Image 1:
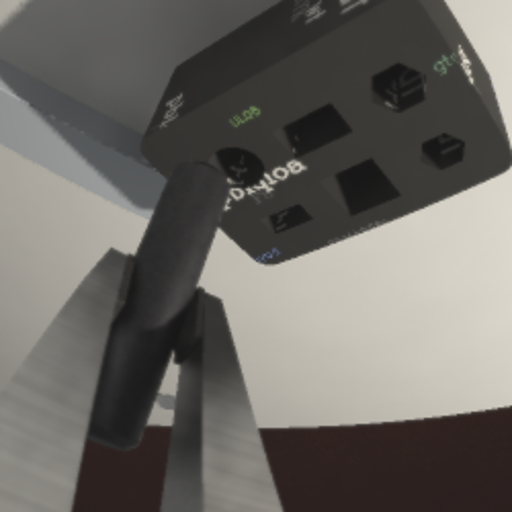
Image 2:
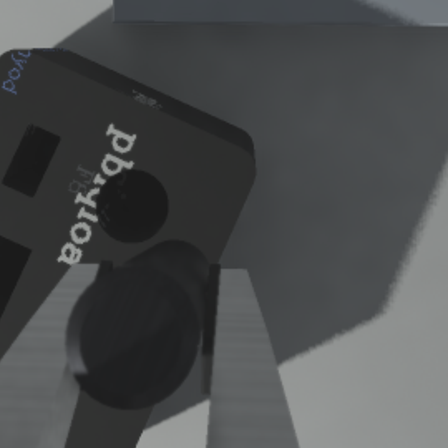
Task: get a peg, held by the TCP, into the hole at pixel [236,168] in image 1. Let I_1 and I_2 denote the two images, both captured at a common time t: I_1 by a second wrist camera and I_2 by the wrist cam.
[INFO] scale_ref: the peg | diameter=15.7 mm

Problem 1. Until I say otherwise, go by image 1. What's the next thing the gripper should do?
Swing the peg's tail end 4 degrees right and 11 degrees closer to the camera, pivoting on its tip. Shift the peg 8.2 mm right and 13.1 mm farther from the camera. Then slide it straight in.
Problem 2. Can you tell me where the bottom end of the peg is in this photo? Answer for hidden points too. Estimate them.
[203, 175]
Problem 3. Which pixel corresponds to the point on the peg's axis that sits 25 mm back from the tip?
[170, 259]
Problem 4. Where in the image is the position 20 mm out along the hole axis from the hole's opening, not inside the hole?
[223, 219]
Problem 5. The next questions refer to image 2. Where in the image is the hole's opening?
[132, 206]
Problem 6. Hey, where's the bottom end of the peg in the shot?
[173, 280]
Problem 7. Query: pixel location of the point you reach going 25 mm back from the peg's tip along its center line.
[163, 294]
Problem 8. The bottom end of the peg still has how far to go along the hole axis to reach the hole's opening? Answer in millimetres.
19.2 mm
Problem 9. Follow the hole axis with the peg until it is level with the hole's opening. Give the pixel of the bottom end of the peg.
[181, 254]
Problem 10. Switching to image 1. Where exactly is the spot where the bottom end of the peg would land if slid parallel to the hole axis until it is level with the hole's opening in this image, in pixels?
[218, 128]
